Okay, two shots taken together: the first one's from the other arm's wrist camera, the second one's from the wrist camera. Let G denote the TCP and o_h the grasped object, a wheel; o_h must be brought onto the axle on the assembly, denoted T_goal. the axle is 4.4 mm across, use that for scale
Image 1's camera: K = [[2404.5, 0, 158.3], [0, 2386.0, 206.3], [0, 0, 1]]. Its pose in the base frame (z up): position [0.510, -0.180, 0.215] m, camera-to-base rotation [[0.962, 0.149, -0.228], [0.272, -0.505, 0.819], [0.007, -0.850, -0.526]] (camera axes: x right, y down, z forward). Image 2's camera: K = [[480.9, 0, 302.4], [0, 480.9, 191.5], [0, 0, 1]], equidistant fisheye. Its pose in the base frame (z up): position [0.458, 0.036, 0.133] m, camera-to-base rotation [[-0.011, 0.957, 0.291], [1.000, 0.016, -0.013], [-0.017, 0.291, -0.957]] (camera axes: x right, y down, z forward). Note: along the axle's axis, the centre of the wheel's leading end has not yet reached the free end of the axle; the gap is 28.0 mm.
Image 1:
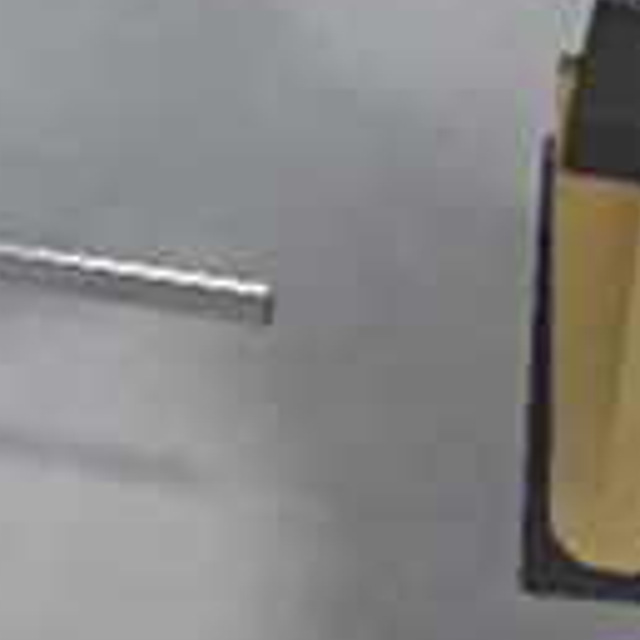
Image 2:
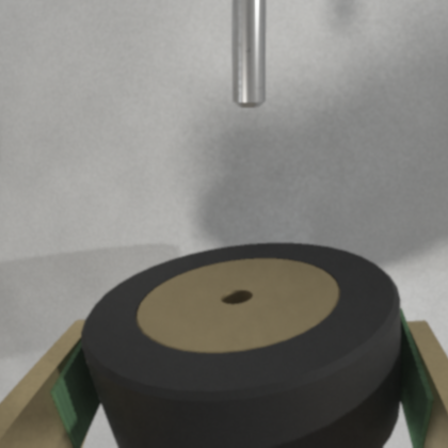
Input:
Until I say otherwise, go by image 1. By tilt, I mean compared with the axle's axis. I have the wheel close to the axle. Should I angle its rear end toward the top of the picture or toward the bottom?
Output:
Bottom

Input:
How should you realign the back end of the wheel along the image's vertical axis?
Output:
Tilt it down

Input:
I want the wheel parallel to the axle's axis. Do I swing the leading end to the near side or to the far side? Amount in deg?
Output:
far side, 3°

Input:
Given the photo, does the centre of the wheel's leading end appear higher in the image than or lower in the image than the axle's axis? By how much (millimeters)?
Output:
lower, 1.2 mm

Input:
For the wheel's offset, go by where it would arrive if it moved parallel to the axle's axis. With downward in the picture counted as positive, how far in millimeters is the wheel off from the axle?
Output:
+1.2 mm
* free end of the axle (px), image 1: [273, 309]
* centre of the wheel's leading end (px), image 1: [531, 362]
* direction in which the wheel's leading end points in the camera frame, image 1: [-0.98, -0.05, 0.17]
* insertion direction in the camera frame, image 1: [-0.96, -0.15, 0.23]
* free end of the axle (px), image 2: [248, 106]
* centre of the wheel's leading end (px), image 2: [236, 296]
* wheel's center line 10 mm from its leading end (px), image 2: [246, 352]
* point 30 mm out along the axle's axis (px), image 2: [253, 307]
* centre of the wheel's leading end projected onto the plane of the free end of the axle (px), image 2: [230, 106]
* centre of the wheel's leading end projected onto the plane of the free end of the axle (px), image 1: [268, 319]

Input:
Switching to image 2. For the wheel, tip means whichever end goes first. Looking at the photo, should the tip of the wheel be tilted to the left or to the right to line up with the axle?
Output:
To the right.
